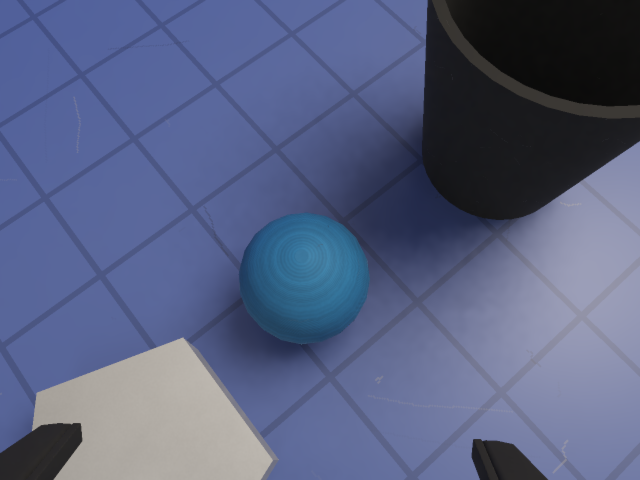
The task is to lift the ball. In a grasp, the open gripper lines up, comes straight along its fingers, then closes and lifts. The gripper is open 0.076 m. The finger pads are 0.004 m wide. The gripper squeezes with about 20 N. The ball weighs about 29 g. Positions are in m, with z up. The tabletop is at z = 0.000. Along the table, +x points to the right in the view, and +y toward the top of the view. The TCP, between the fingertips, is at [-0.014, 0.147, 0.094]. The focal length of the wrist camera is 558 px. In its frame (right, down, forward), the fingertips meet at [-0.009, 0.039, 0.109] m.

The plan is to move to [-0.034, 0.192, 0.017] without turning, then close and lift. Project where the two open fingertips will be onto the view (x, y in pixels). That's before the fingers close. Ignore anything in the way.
[135, 305] and [349, 312]

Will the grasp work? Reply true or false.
false

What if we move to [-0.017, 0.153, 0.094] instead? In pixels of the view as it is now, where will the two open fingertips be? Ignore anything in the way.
[71, 396] and [452, 411]

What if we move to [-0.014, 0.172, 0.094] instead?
[101, 304] and [459, 317]
